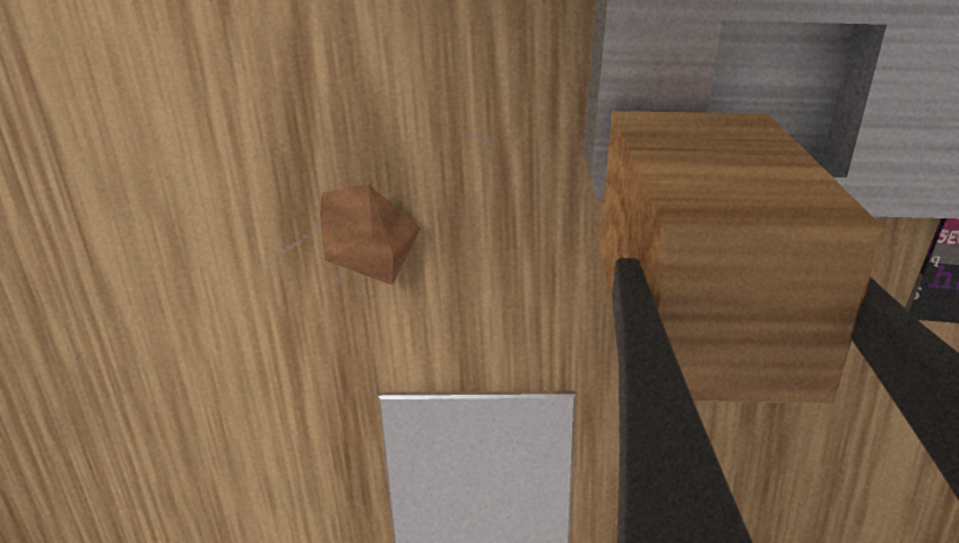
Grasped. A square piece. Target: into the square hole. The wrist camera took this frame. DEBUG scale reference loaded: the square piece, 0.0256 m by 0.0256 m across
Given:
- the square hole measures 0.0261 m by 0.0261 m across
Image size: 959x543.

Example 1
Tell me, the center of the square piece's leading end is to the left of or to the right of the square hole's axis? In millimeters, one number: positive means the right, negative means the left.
-16.9
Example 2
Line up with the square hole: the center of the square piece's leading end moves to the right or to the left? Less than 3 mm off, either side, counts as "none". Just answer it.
Right
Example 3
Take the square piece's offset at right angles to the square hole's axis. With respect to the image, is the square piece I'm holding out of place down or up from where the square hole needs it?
down
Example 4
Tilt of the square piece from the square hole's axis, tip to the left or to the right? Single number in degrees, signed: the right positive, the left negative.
-0.4
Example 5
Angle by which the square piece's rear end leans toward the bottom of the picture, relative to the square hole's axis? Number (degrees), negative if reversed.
-0.5
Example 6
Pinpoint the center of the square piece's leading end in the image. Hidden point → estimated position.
(678, 183)
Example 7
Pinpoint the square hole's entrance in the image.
(787, 102)
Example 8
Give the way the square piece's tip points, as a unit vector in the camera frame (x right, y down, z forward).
[0.01, -0.48, 0.88]
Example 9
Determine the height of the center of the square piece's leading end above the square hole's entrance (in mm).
2.5 mm
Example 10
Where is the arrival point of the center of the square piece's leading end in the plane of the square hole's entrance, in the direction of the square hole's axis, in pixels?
(675, 177)
